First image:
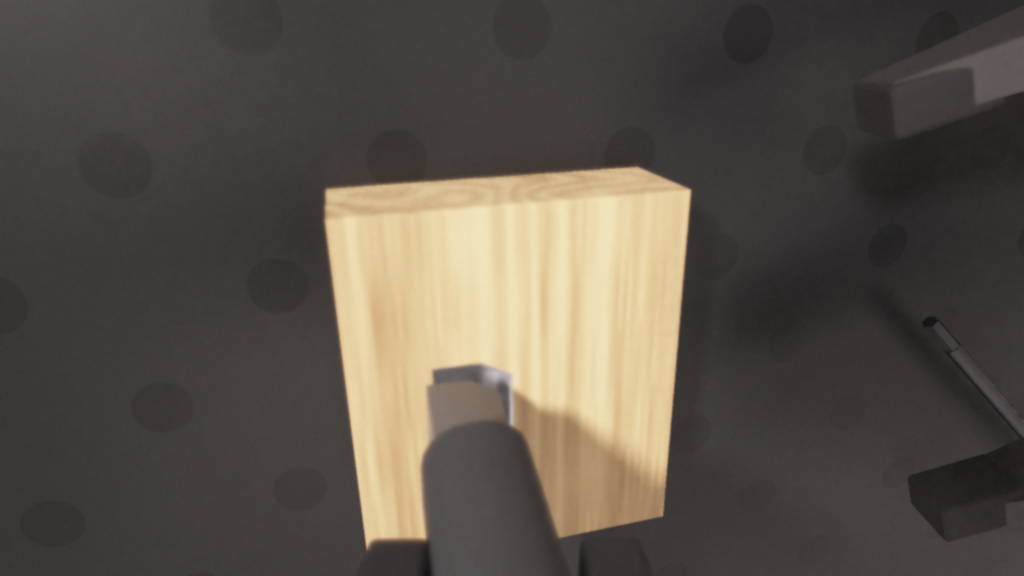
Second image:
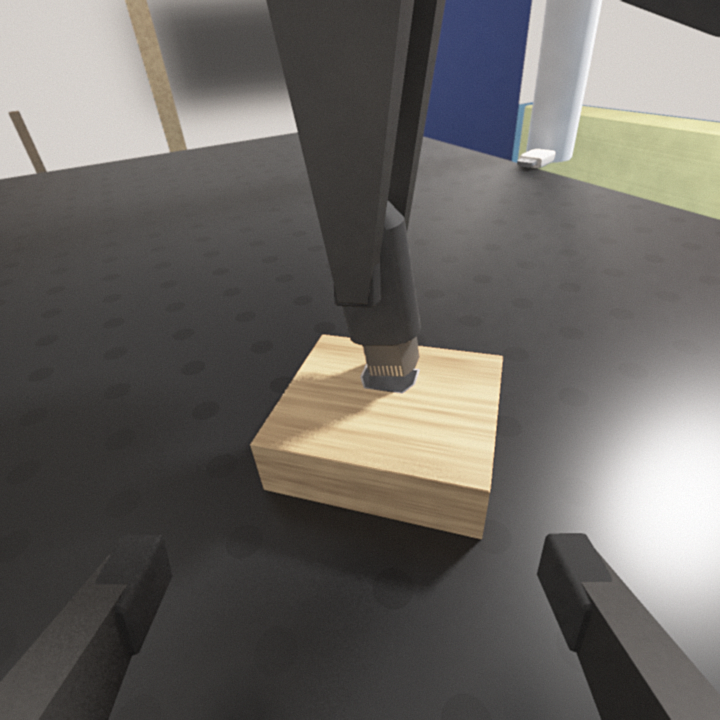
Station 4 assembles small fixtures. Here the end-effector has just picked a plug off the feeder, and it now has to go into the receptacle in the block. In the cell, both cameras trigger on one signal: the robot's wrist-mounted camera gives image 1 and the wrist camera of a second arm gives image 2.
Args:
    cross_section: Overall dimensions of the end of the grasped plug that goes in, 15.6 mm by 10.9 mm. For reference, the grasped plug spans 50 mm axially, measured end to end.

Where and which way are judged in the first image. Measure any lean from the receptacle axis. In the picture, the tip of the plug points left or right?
right
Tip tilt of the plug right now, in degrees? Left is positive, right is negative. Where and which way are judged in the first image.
-5°
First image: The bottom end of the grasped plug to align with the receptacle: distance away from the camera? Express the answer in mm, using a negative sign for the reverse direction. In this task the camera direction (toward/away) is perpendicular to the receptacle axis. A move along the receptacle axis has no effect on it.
1.2
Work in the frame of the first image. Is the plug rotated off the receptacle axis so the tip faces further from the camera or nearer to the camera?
nearer
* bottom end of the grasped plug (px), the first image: x=462, y=420
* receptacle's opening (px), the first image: x=474, y=412
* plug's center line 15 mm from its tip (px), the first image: x=478, y=494
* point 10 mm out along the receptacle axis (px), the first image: x=488, y=448
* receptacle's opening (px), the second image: x=388, y=378
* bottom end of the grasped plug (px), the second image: x=391, y=366
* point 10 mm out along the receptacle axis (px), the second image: x=387, y=352
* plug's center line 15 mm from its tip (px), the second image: x=383, y=324
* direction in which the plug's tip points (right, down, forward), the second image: [0.20, 0.84, 0.51]
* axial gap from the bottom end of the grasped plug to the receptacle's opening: 2.7 mm
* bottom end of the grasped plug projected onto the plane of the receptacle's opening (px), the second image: x=391, y=373
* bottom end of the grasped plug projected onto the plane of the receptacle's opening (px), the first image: x=459, y=411
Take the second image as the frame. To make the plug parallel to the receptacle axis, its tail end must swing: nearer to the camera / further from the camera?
nearer
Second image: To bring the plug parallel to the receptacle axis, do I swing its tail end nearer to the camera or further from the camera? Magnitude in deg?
nearer, 5°
